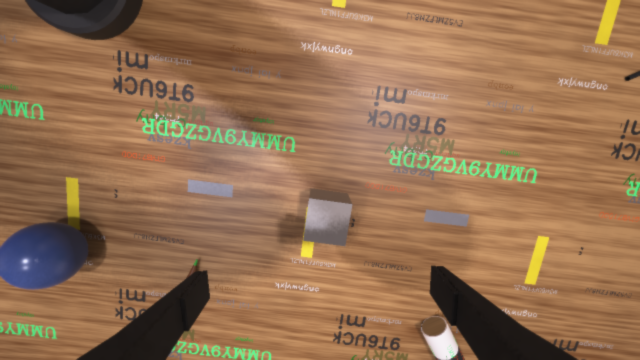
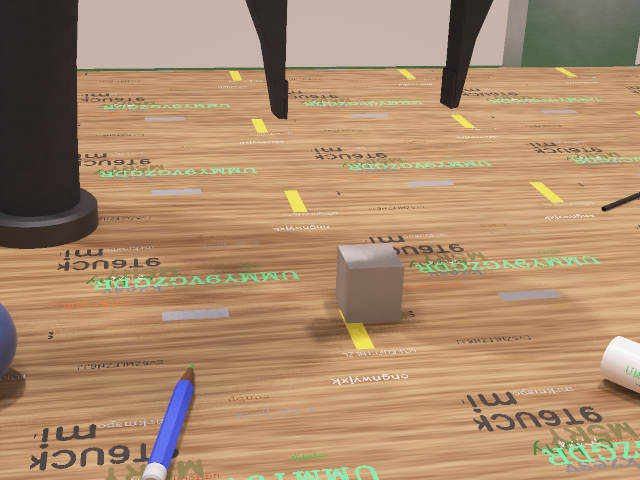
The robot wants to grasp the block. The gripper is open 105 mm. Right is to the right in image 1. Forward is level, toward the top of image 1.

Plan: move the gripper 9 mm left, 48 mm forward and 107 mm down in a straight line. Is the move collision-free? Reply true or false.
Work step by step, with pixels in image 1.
Path of the gripper's tip: [319, 281] to [309, 157]
Height above the table: 133 mm to 25 mm
Nothing is in the way.
Answer: true
